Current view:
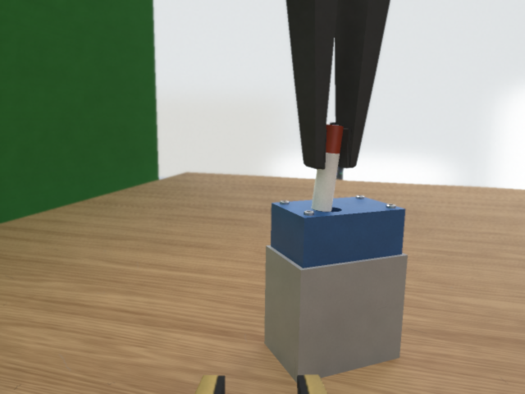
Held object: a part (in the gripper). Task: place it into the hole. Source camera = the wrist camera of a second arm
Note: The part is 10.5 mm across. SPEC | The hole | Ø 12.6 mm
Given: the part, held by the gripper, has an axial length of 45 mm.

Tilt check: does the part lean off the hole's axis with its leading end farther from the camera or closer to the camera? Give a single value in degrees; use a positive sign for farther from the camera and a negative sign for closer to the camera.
-3
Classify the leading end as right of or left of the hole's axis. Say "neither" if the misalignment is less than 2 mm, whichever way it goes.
Left
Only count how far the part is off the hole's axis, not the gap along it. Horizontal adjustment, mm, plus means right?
5 mm
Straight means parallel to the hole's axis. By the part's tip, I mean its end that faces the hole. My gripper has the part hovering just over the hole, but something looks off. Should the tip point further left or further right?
Further right.
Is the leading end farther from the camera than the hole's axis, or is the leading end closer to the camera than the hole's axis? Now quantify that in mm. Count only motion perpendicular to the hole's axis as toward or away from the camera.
Hard to tell from this view: probably between 14 mm closer and 3 mm closer. I'd look again from closer, or from another side.
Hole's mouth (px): (329, 209)
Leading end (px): (321, 210)
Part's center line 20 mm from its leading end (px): (326, 172)
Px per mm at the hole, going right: 1.9
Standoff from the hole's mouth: 1 mm
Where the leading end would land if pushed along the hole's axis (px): (321, 211)
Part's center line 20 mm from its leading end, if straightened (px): (322, 171)
